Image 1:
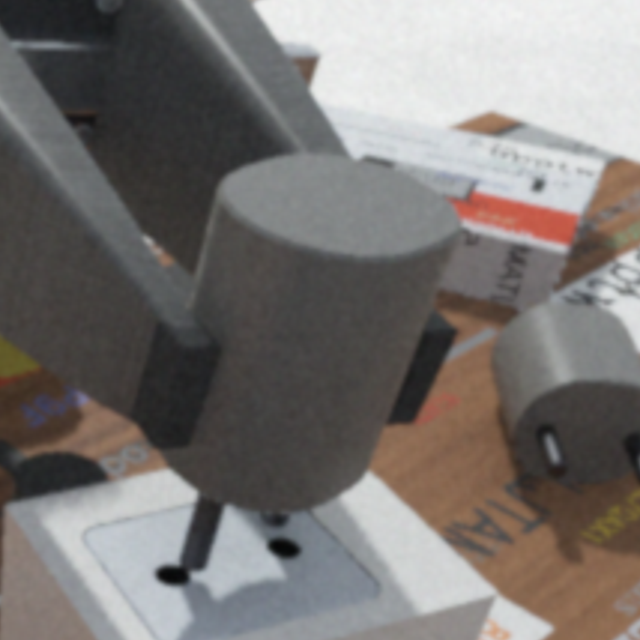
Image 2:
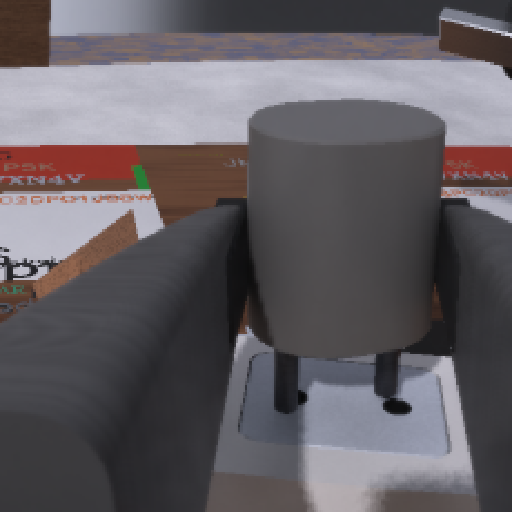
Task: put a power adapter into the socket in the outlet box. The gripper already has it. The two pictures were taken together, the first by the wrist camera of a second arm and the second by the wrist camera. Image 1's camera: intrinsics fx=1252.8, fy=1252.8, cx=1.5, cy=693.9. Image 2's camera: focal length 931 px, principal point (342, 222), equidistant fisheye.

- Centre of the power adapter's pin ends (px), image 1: (233, 542)
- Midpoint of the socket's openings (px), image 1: (229, 561)
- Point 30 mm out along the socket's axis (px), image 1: (266, 383)
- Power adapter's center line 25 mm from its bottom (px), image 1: (280, 397)
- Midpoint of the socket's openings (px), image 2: (345, 402)
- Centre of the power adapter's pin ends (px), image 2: (336, 401)
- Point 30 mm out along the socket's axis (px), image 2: (366, 254)
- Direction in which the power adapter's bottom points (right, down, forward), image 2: [-0.04, 0.94, 0.35]
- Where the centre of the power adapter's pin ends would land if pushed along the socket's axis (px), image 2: (335, 407)
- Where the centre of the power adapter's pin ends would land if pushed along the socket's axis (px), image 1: (232, 550)

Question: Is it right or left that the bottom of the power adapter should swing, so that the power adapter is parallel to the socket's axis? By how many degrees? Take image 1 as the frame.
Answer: Right, 4.8 degrees

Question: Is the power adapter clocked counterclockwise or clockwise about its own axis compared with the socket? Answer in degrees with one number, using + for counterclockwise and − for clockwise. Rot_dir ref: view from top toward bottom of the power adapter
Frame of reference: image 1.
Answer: 19.7

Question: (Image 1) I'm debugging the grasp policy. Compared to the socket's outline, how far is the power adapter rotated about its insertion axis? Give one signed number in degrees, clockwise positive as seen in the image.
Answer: -19.7°

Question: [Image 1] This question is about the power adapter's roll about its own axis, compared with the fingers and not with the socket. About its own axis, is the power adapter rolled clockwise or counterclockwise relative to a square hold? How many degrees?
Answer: Counterclockwise, 19.6 degrees

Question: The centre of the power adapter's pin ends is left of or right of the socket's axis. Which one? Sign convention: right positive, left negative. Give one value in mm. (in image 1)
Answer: 0.1

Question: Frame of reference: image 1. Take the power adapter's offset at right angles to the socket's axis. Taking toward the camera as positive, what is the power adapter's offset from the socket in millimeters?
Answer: -2.8 mm

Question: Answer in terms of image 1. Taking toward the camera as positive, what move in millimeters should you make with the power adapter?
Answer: 2.8 mm

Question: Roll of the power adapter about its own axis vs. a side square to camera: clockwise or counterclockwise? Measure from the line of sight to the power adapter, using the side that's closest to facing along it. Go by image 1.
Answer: Clockwise
